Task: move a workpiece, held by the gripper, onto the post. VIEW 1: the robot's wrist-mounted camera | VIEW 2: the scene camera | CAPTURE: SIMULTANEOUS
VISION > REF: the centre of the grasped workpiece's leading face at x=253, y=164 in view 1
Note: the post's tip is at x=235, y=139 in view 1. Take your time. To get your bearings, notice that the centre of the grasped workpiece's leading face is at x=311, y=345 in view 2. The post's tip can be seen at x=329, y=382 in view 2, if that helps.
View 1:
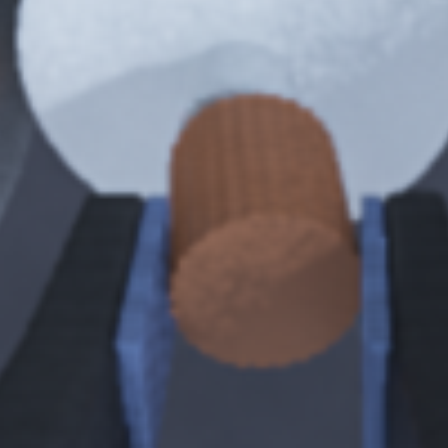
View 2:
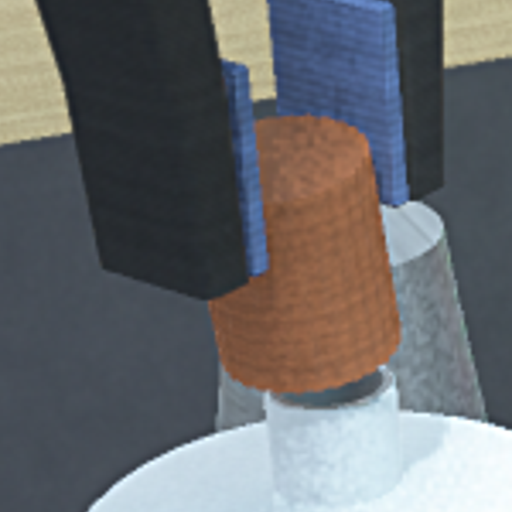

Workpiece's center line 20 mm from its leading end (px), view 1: x=268, y=293
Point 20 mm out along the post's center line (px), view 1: x=221, y=261
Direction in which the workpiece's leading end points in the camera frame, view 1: [-0.11, -0.46, 0.88]
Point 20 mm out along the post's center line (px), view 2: x=311, y=189
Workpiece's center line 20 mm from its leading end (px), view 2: x=275, y=159
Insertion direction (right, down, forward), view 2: [0.01, 0.84, 0.54]
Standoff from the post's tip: 0.47 cm
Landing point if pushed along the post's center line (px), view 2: x=315, y=390
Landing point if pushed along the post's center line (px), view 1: x=255, y=138
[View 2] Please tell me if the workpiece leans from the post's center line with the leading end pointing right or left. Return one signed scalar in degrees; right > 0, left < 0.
5
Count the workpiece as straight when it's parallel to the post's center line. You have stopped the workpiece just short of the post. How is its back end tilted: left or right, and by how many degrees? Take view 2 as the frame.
Left, 5°
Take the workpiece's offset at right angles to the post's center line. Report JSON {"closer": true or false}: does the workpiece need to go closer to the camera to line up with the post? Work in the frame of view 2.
{"closer": false}
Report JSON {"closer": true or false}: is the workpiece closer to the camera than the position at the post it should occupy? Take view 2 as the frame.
{"closer": true}
